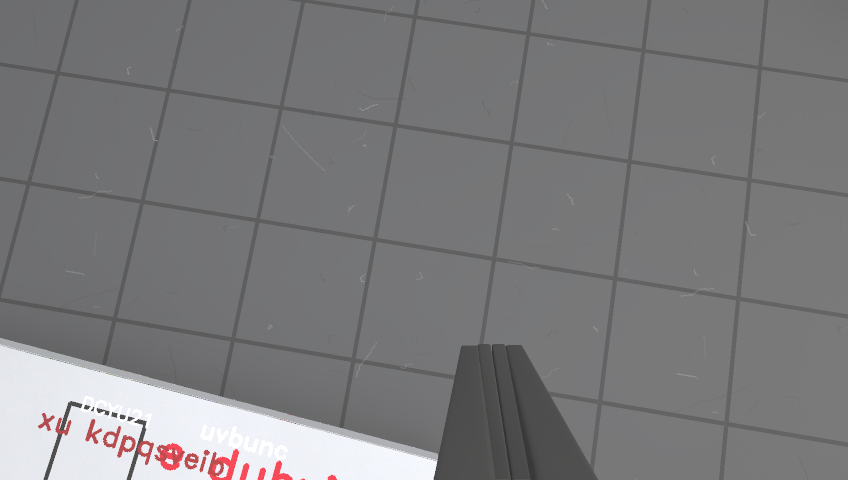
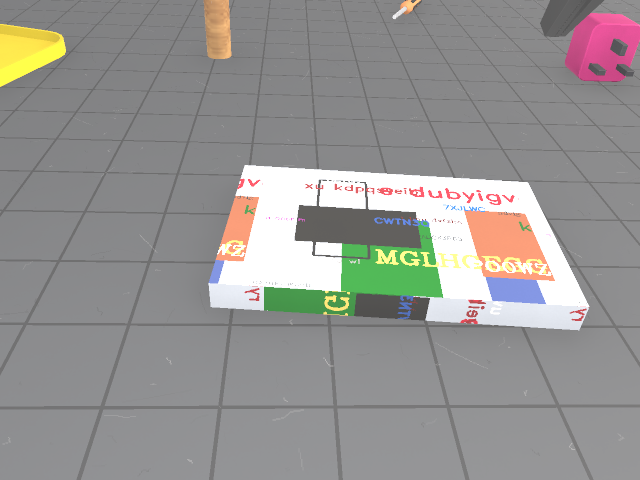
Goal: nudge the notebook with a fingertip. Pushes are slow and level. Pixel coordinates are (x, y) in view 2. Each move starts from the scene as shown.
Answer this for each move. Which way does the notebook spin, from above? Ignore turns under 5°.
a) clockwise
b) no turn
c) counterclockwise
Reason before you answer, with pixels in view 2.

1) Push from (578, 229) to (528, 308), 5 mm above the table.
Center of mass: (389, 236)
Looking along the push, its line passes 67 mm left of the center of mass.
Pushing on the left turns it clockwise.
Answer: a

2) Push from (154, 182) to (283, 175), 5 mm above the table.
Center of mass: (389, 236)
Looking along the push, its line passes 61 mm left of the center of mass.
Pushing on the left turns it clockwise.
Answer: a

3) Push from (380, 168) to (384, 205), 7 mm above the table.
Center of mass: (389, 236)
Looking along the push, its line passes 1 mm right of the center of mass.
That leaves almost no lever to turn it.
Answer: b

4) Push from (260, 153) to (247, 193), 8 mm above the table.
Center of mass: (389, 236)
Looking along the push, its line passes 69 mm right of the center of mass.
Pushing on the right turns it counterclockwise.
Answer: c

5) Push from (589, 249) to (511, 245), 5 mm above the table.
Center of mass: (389, 236)
The line of the push goes through the center of mass.
That leaves almost no lever to turn it.
Answer: b

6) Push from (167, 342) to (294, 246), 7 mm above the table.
Center of mass: (389, 236)
Looking along the push, its line passes 28 mm left of the center of mass.
Pushing on the left turns it clockwise.
Answer: a
